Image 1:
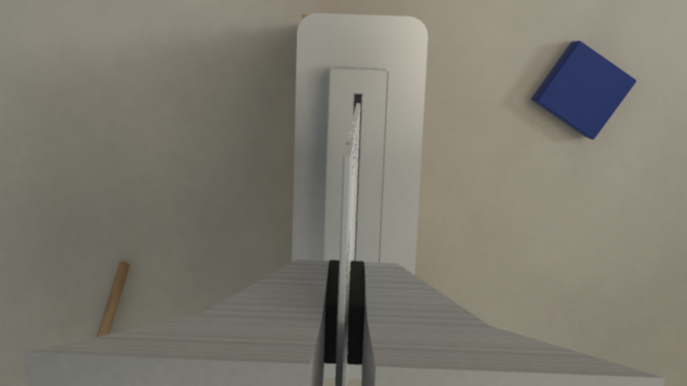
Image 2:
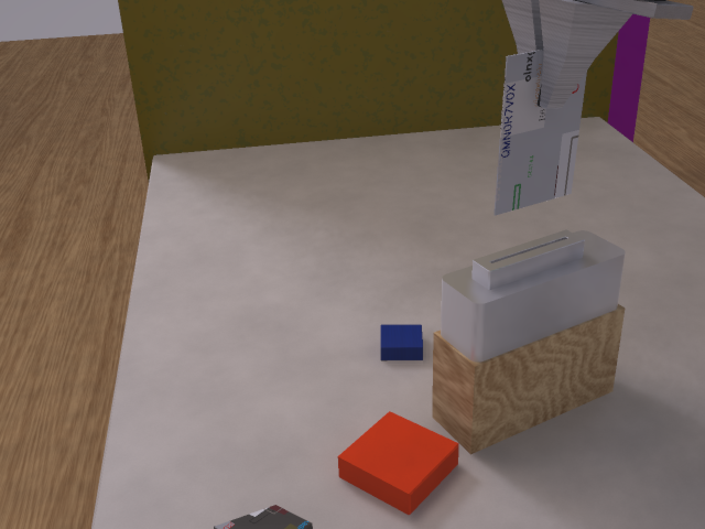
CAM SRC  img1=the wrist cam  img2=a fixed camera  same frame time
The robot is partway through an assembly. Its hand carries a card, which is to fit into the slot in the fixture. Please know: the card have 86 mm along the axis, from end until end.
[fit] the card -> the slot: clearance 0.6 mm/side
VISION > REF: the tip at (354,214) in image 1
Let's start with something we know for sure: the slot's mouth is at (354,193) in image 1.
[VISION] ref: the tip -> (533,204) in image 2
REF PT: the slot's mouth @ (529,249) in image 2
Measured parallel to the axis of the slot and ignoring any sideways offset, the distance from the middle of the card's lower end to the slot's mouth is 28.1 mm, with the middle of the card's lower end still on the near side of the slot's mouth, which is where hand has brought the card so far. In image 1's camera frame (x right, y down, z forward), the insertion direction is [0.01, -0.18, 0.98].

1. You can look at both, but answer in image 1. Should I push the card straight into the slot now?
Yes. It's lined up and straight, so guide it straight in.
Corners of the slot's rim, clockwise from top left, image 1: (354,95), (361,95), (354,286), (347,286)
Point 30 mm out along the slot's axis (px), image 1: (354,216)
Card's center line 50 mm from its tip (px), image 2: (542,117)
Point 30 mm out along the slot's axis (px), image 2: (533,201)
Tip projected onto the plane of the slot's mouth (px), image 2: (529,249)
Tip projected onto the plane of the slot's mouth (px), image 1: (354,193)
